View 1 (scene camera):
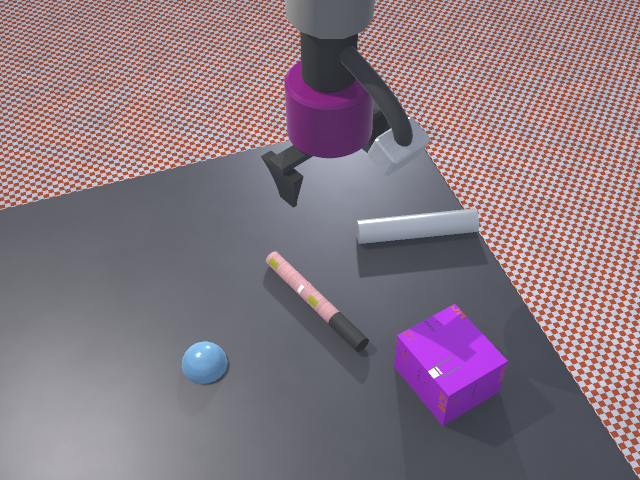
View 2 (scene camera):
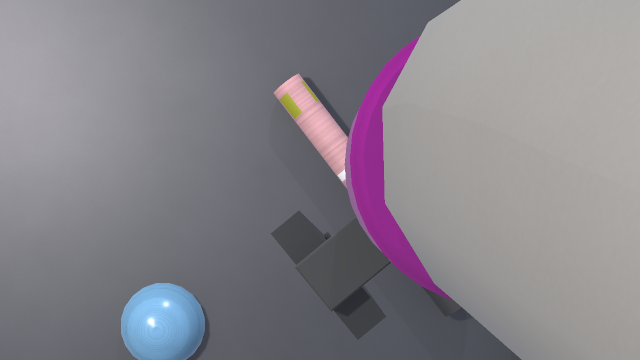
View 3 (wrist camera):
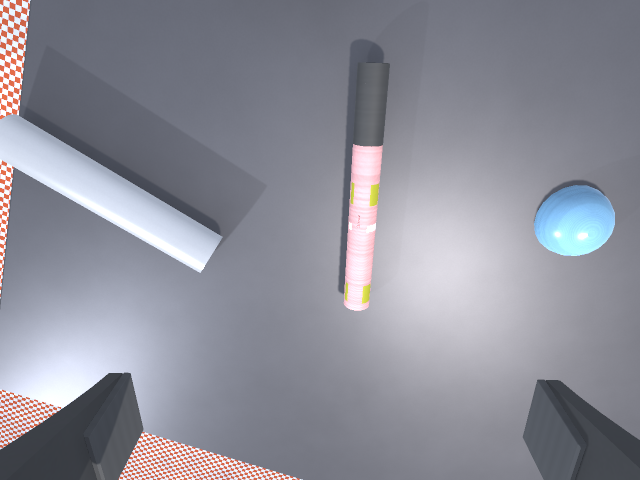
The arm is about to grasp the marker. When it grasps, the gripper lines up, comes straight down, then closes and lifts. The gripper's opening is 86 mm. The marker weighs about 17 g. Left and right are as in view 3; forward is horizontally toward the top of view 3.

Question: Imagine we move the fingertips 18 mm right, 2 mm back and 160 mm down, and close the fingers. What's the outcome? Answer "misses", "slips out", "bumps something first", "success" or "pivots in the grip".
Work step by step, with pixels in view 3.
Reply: Open fingertips: (288, 195) and (439, 195)
Their height above the table: 6 mm
Way in: clear.
The fingers overlap it by 10 mm from their tips.
Width at the pads: 16 mm
Once gripped, the pads press on it head-on.
Weight: about 17 g
Center of mass: (364, 196), 0 mm horizontally from the middle of where it's gripped
The pads can hold that.
Answer: success

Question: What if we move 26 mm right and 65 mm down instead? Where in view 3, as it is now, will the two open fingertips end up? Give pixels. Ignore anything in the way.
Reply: (285, 268) and (525, 270)

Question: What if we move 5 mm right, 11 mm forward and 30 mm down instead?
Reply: (193, 291) and (507, 294)

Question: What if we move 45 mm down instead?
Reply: (198, 295) and (467, 298)

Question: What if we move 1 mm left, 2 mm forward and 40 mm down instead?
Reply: (189, 298) and (472, 301)

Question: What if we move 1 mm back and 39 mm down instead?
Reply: (192, 308) and (473, 312)

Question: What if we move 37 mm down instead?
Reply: (189, 310) and (476, 313)

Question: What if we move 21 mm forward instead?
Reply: (118, 321) and (548, 327)
